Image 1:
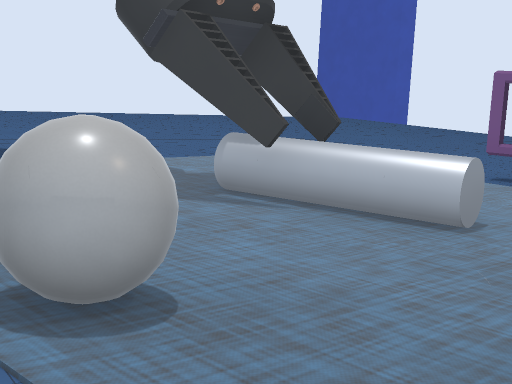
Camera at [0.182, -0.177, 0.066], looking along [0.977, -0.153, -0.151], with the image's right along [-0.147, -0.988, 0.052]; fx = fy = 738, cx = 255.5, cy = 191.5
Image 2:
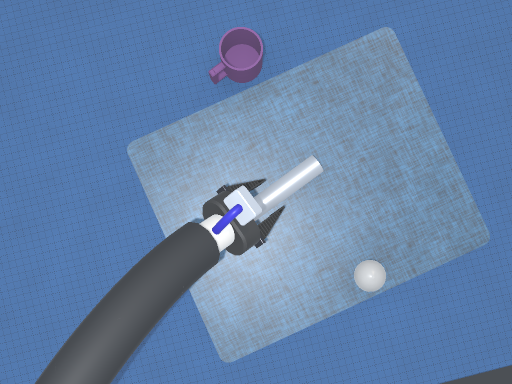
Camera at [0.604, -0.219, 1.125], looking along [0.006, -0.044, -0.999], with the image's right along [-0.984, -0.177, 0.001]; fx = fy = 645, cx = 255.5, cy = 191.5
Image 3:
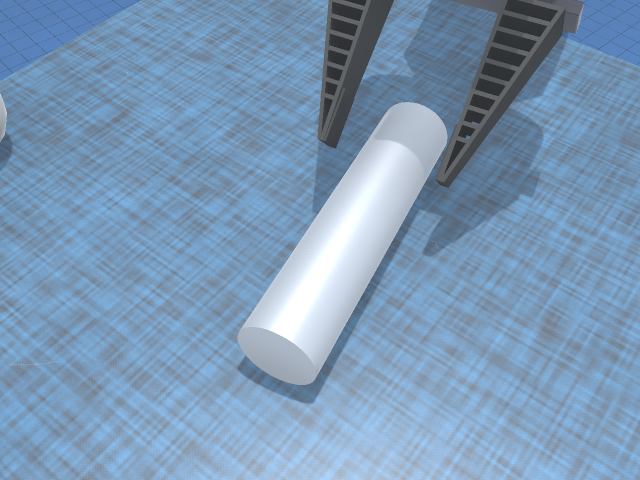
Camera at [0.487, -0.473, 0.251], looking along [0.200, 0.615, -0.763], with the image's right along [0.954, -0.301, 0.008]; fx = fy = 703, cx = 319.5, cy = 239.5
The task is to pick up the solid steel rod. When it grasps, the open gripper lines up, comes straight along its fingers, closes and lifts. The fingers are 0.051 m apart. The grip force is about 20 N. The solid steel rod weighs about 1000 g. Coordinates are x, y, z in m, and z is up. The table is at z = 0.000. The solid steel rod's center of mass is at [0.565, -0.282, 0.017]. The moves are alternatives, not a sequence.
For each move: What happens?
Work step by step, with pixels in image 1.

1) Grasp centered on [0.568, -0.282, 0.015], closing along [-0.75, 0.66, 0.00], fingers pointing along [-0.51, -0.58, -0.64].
Open fingertips: [314, 182] and [356, 174]
Their height above the table: 0.015 m
Way in: clear.
The fingers overlap it by 0.039 m from their tips.
Width at the pads: 0.034 m
Once gripped, the pads press on it head-on.
Weight: about 1000 g
Center of mass: [339, 175]
The pads can hold that.
Answer: It's held firmly, and lifts cleanly.

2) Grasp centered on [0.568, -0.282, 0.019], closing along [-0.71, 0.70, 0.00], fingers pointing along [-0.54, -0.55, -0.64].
Open fingertips: [312, 174] and [359, 167]
Their height above the table: 0.019 m
Way in: clear.
The fingers overlap it by 0.034 m from their tips.
Width at the pads: 0.033 m
Once gripped, the pads press on it head-on.
Weight: about 1000 g
Center of mass: [339, 175]
The pads can hold that.
Answer: It's held firmly, and lifts cleanly.
